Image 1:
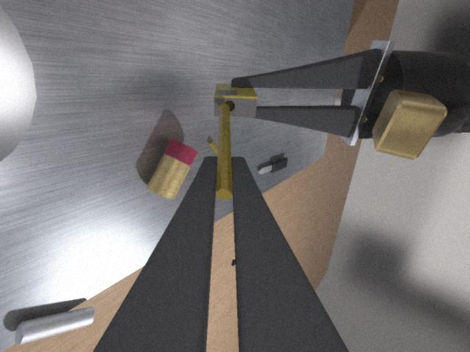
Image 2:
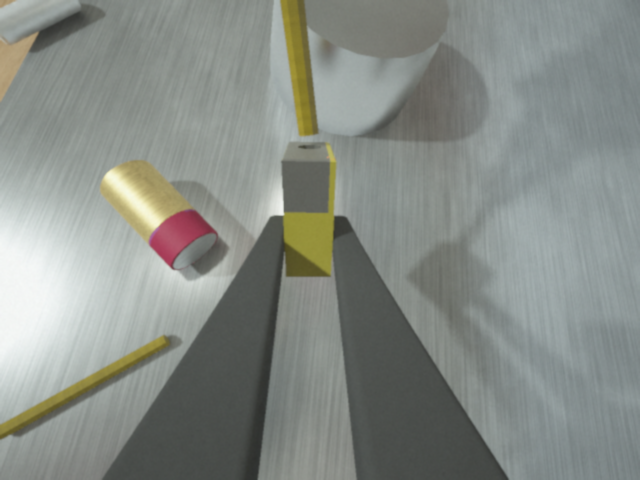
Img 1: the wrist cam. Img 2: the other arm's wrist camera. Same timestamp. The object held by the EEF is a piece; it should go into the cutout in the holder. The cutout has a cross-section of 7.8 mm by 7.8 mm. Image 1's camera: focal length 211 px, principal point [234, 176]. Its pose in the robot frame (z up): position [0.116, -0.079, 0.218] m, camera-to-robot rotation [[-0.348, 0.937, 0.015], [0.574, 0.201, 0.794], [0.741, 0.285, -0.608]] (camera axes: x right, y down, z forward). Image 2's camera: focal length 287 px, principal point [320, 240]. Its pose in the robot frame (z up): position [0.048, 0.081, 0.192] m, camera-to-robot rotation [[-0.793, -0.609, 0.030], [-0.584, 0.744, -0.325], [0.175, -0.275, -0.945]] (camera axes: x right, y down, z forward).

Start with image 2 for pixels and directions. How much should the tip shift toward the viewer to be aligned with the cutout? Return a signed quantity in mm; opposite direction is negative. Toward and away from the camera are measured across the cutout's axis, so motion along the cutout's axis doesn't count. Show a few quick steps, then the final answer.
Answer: Image 2: tip at [308, 134], cutout at [309, 146]
Image 1: tip at [224, 108], cutout at [229, 106]
Let g be the gap along the axis, d the offset away from image 2's camera, and s the offset to the right in image 2
s ≈ -0.4 mm
In image 2 it looks 4.1 mm out along the axis: 0.99 g + 0.17 d = 4.1
In image 1 it looks -3.5 mm across the axis (right is positive): -1.0 d + 0.07 s = -3.5
Solving: g = 3.5 mm, d = 3.5 mm
So: 3.5

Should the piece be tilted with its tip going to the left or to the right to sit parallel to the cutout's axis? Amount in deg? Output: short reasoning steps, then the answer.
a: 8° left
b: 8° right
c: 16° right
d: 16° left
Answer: Tip at [308, 134]
30 mm back along its center line: [295, 26]
If it were straight, that would be at [309, 26]
The difference has a component of 13.9 px to the left
At about 3.42 px/mm, that's 13.9 / 3.42 = 4.1 mm
Its back end leans asin(4.1 / 30) = 8° that way, so its tip points to the right
So: a
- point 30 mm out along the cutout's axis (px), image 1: [230, 120]
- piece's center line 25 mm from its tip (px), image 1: [224, 125]
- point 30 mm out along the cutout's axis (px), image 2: [310, 39]
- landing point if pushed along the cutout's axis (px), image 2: [308, 145]
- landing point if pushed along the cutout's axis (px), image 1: [224, 106]
